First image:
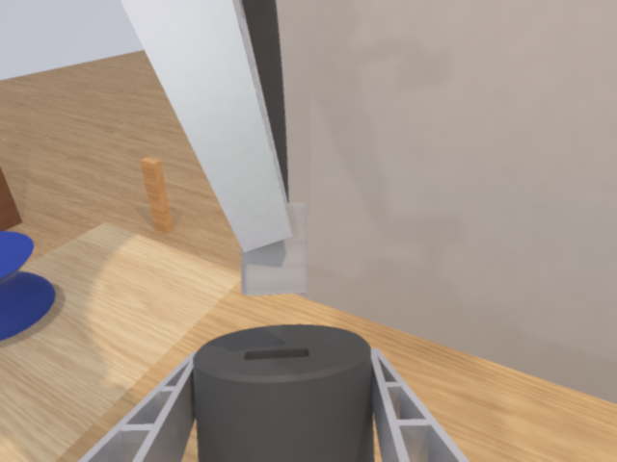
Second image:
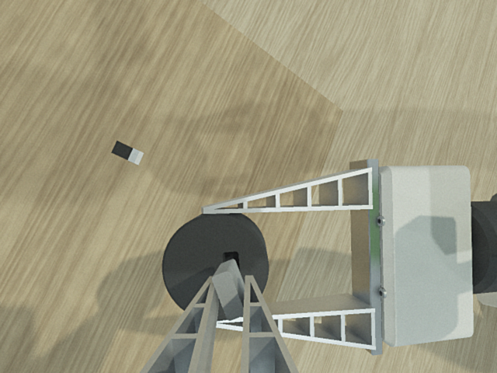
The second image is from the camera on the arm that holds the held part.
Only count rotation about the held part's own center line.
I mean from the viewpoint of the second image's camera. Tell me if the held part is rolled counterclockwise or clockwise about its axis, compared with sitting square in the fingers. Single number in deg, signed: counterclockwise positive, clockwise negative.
20
